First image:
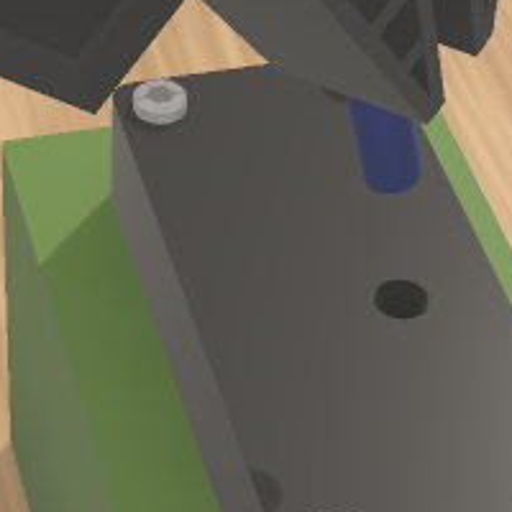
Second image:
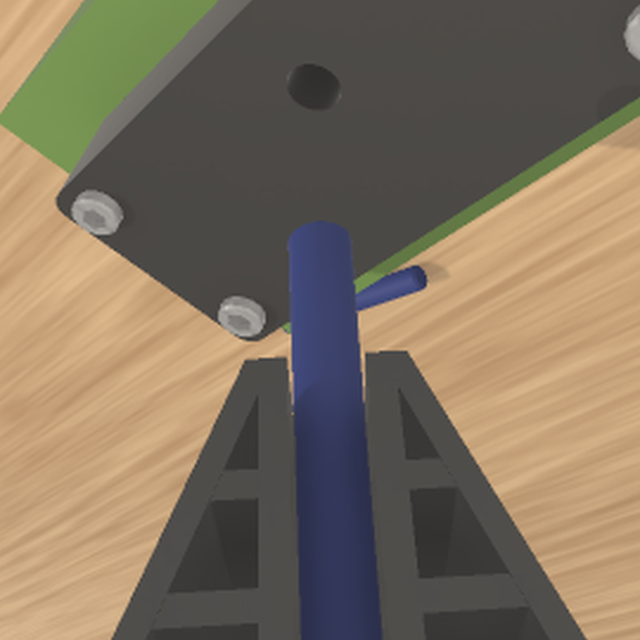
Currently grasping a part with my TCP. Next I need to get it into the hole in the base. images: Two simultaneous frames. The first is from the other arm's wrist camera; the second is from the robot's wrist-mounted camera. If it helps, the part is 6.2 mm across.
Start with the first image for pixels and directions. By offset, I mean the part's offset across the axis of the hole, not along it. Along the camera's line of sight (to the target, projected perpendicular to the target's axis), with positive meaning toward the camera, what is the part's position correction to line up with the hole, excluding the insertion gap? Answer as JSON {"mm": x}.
{"mm": -6}

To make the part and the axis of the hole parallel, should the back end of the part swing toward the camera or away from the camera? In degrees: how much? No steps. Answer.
12 degrees away

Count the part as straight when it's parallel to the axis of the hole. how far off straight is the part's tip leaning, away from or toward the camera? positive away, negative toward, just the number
+12°

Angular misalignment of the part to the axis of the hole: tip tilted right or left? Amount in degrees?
12 degrees right

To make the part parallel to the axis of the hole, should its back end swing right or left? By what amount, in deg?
12 degrees right
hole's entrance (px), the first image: [401, 299]
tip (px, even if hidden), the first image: [393, 175]
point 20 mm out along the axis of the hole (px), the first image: [419, 169]
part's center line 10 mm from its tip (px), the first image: [381, 115]
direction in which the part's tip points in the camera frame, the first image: [0.21, 0.53, 0.82]
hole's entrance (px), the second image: [313, 87]
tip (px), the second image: [319, 236]
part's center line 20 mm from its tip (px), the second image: [329, 413]
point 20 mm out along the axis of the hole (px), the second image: [267, 202]
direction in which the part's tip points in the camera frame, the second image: [-0.05, -0.75, 0.66]
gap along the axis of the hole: 24 mm
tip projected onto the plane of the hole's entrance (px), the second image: [367, 94]
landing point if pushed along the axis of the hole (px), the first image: [372, 330]
